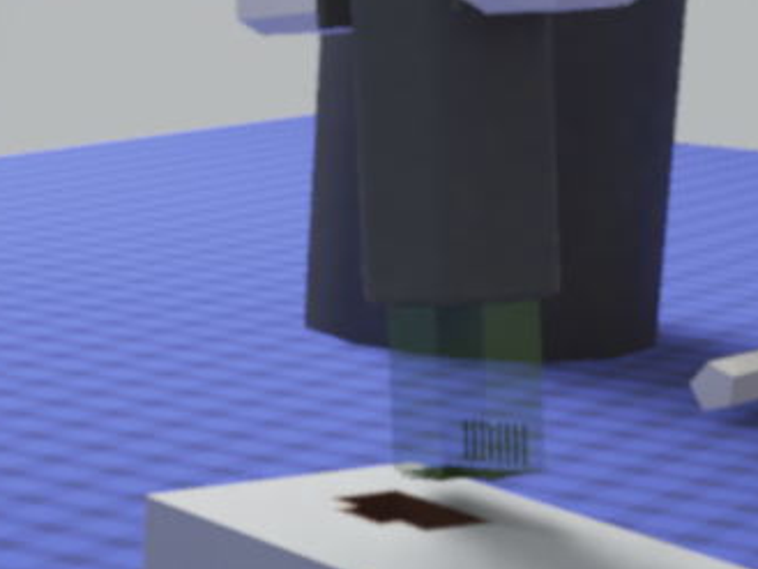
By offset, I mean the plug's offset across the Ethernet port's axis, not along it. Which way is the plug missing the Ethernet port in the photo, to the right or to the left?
It's missing it to the right.

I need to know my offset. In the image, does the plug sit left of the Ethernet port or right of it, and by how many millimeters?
Right of it, 4.6 mm

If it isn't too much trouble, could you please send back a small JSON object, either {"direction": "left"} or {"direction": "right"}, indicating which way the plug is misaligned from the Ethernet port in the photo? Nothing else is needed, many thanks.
{"direction": "right"}

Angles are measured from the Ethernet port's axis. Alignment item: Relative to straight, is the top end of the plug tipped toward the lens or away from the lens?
The top end is tipped 6° away from the lens.

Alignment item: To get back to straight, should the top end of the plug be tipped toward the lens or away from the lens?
The top end should be tipped 6° toward the lens.

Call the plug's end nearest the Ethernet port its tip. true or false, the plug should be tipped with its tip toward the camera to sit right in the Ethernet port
false

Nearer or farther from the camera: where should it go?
nearer

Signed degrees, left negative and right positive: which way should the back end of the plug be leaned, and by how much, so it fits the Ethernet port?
+6°
